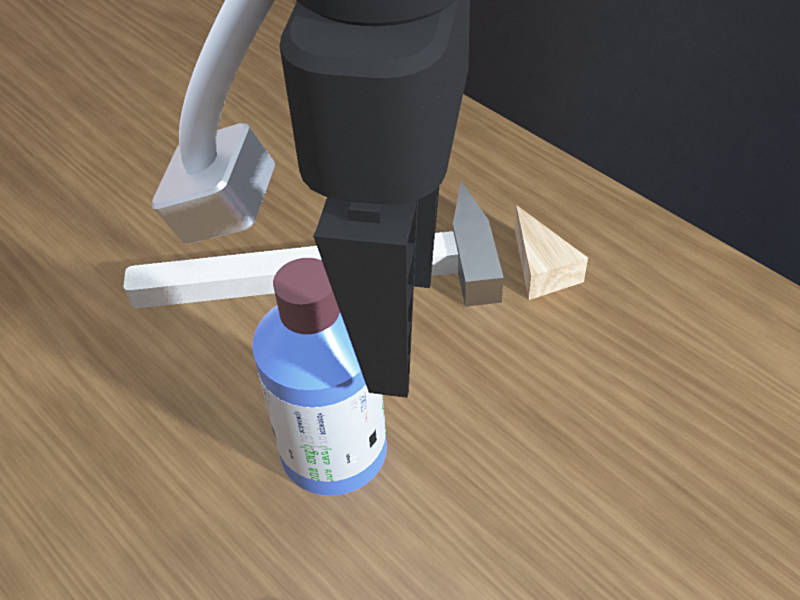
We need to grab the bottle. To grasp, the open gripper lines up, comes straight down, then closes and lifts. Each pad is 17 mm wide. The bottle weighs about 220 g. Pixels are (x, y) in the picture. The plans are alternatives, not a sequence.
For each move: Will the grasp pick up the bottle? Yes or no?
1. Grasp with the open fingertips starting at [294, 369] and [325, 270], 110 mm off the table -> Yes
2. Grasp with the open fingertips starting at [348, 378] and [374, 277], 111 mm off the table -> No
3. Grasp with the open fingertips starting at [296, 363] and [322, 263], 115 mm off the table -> Yes
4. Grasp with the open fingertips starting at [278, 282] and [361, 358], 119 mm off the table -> Yes
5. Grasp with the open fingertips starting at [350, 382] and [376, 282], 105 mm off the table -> No
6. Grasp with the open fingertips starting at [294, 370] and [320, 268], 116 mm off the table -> Yes
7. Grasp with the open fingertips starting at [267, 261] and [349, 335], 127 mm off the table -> Yes
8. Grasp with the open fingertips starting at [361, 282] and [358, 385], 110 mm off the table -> No
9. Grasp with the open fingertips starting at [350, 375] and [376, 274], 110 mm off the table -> No
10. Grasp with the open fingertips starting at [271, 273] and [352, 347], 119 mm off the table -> Yes
